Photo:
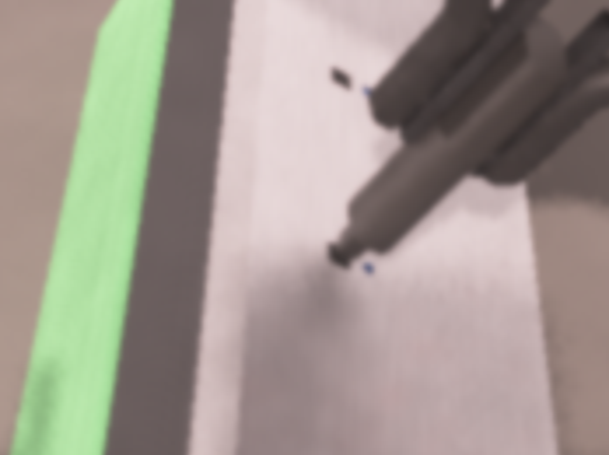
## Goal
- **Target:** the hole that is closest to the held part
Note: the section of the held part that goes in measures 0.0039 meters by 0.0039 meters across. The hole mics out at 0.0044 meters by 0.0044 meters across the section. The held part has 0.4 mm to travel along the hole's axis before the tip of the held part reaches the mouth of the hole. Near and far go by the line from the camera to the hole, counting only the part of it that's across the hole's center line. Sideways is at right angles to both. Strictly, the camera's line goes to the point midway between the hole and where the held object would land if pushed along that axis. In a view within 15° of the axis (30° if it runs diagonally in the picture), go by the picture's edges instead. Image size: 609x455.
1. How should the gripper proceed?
It's lined up and straight, so guide it straight in.

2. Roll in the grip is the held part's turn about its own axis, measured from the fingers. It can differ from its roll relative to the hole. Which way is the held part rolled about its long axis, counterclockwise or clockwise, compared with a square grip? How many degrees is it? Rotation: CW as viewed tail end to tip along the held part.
Can't tell exactly from this view: probably between 9.0° clockwise and 42.0° counterclockwise. A closer look or another angle would help.

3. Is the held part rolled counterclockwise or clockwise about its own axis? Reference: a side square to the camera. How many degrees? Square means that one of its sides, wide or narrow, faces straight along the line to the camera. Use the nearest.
Can't tell exactly from this view: somewhere between 14.0° clockwise and 37.0° counterclockwise. A closer look or another angle would help.

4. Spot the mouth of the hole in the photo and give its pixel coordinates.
[339, 255]

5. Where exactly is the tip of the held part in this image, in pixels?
[341, 254]

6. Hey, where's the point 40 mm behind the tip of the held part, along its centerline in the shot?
[518, 75]

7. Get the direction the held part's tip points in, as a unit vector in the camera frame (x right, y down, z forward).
[-0.53, 0.55, 0.64]

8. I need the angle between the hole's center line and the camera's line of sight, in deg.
52.9°

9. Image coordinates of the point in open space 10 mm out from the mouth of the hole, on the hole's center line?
[379, 215]

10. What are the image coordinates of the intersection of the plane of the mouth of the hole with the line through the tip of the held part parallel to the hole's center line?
[339, 255]
